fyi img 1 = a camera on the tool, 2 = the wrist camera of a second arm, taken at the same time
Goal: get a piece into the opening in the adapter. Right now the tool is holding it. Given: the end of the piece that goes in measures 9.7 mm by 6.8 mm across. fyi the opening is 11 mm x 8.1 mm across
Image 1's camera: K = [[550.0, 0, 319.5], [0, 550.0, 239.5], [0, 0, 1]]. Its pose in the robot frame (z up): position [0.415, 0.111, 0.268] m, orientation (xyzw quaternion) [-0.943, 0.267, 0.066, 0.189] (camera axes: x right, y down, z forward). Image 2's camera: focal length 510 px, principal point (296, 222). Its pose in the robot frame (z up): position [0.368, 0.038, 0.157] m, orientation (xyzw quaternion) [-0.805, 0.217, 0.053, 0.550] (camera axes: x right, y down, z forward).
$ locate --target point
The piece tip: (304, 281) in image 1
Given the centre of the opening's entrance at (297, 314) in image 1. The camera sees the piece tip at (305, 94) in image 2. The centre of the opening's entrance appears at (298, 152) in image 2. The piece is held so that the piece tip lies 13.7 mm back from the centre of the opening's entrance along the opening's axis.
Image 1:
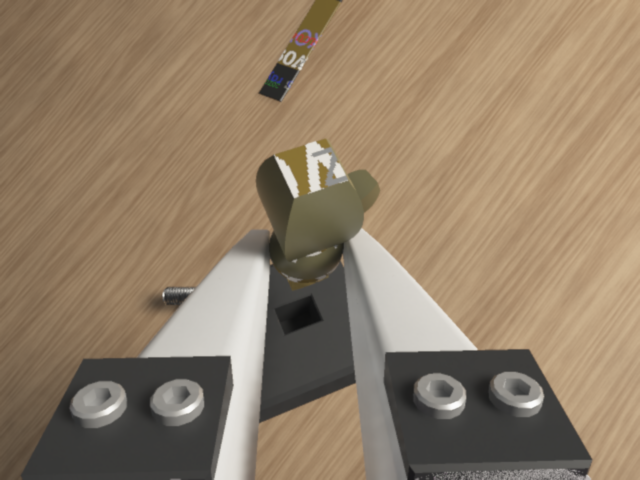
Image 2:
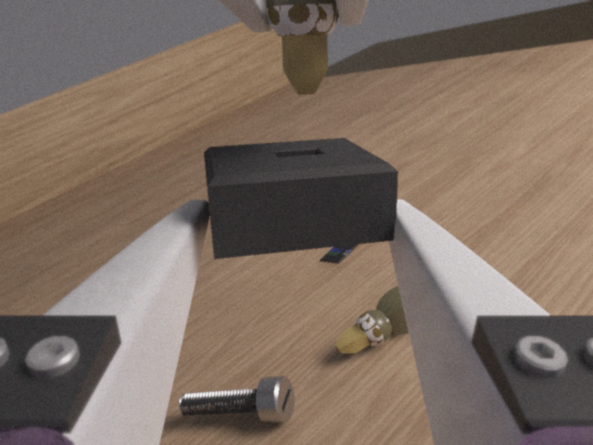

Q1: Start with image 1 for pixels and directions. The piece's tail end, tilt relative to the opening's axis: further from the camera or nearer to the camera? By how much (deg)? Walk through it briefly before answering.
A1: If it were straight, the piece would be seen about 24° from end-on
It's seen about 24° from end-on
Its tail end leans 24 - 24 = 0°
Answer: 0 degrees
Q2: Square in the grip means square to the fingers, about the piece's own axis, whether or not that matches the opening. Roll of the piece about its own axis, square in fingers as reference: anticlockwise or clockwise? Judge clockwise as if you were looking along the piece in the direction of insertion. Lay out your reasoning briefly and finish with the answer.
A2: Across its tip, its midline runs from (297, 284) to (311, 279)
Square in the fingers, that would run from (297, 281) to (312, 281)
So it's rolled about 21° anticlockwise
Answer: Anticlockwise
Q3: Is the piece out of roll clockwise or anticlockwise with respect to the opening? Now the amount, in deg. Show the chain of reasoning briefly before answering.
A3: Across its tip, its midline runs from (297, 284) to (311, 279)
Matched to the opening, that would run from (297, 284) to (311, 279)
So it's rolled about 0°
Answer: 0 degrees
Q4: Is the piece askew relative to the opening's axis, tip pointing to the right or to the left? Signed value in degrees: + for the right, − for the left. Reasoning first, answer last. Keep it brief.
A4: Tip at (304, 281)
50 mm back along its center line: (310, 169)
If it were straight, that would be at (309, 170)
The difference has a component of 0.6 px to the right
At about 5.57 px/mm, that's 0.6 / 5.57 = 0.1 mm
Its tail end leans asin(0.1 / 50) = 0° that way
Answer: 0
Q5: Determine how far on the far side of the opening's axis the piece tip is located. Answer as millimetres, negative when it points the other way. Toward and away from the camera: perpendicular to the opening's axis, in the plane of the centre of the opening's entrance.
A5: +3.9
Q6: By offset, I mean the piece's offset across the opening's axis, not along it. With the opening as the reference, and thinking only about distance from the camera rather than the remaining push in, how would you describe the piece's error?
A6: Further from the camera than the target
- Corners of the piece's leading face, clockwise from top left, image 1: (295, 279), (309, 274), (313, 283), (299, 288)
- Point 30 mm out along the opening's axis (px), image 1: (298, 268)
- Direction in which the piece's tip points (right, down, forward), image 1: [-0.05, 0.47, 0.88]
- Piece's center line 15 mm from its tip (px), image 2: (304, 28)
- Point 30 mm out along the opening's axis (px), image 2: (293, 22)
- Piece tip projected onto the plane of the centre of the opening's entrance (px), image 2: (307, 149)
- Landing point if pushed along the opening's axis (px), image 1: (303, 301)
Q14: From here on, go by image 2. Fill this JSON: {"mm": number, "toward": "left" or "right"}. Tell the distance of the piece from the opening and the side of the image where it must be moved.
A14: {"mm": 2.3, "toward": "left"}
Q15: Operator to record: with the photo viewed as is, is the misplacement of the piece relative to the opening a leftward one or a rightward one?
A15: Rightward
